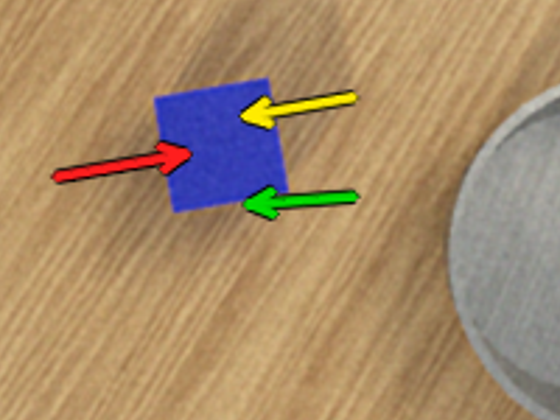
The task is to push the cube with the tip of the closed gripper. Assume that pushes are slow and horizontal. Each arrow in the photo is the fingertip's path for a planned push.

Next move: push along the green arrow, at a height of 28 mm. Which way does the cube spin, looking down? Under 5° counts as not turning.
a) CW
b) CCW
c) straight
a
